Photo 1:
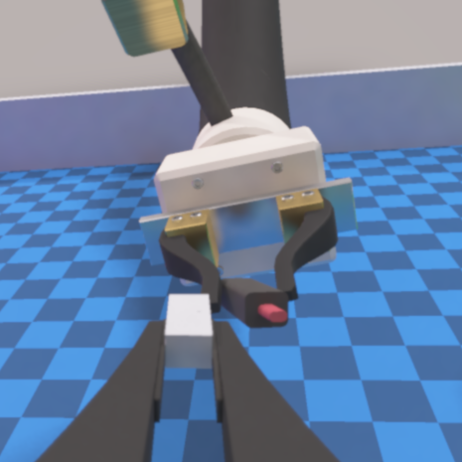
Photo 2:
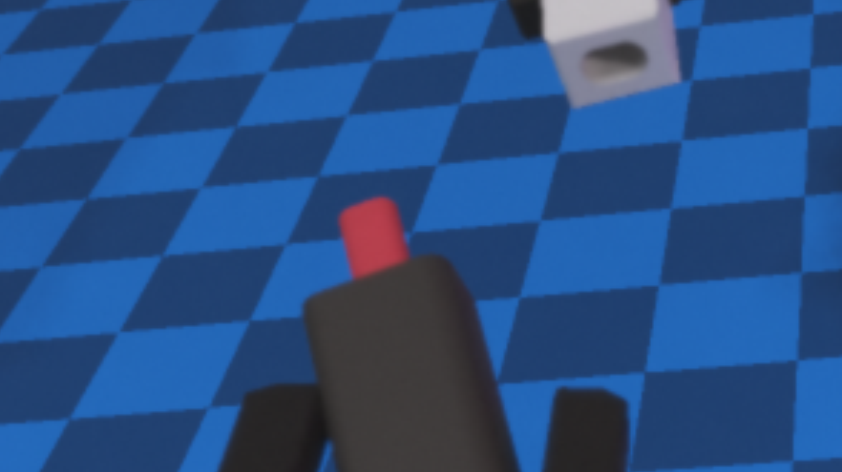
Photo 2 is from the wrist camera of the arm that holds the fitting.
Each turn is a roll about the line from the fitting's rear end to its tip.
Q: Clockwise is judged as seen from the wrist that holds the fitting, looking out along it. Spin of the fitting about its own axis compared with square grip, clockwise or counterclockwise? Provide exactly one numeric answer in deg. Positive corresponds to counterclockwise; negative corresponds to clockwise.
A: 10
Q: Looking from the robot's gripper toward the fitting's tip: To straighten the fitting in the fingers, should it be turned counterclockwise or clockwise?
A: clockwise
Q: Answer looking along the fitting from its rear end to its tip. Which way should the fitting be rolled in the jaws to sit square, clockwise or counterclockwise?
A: clockwise
